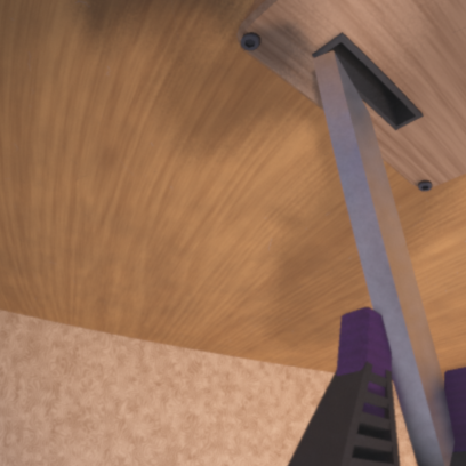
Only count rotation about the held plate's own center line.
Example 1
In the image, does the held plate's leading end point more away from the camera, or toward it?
away

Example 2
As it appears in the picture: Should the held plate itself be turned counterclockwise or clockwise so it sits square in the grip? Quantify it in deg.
21.1° counterclockwise
